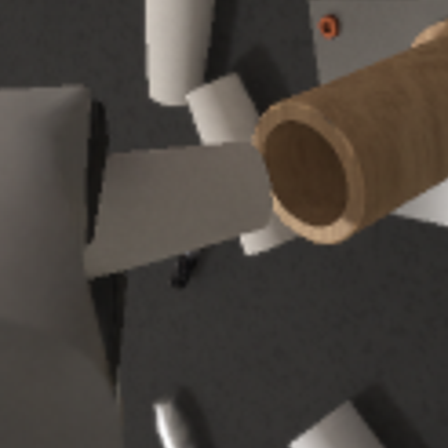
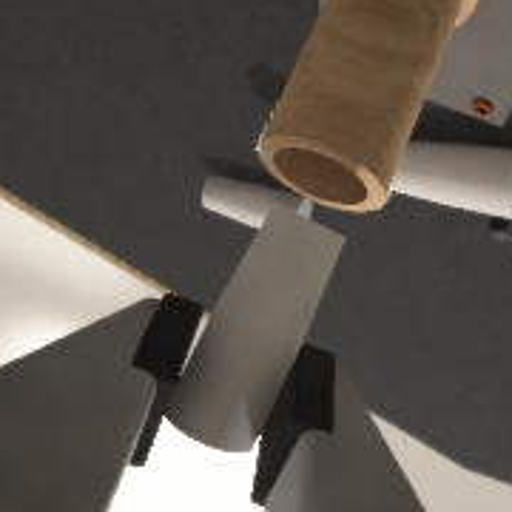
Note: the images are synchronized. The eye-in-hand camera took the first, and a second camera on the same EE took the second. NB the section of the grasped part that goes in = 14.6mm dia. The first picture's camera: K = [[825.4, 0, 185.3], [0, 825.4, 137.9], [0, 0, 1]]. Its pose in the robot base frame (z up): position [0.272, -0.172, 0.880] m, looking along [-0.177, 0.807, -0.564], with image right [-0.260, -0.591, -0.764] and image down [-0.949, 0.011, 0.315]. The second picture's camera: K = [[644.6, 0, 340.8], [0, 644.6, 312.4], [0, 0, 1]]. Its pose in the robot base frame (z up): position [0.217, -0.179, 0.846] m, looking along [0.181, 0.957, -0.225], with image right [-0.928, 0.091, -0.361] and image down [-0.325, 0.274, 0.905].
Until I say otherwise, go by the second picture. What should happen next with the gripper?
Tilt the grasped part's back end 2.8° to the right and 19.5° nearer to the camera, pivoting on its tip. Shift the grasped part 0.1 cm to the left and 0.4 cm nearer to the camera. Then slide it straight in.
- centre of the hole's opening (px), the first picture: (303, 174)
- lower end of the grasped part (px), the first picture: (252, 184)
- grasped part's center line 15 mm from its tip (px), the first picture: (145, 206)
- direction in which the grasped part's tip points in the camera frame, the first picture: [0.94, -0.16, 0.31]
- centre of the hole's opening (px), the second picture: (320, 177)
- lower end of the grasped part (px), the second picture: (310, 220)
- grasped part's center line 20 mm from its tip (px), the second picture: (253, 336)
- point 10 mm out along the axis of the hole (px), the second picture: (294, 237)
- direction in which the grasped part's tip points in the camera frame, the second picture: [0.45, -0.89, -0.11]
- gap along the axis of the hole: 0.5 cm
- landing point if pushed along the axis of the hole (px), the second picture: (322, 191)
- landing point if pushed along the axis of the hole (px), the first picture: (279, 172)
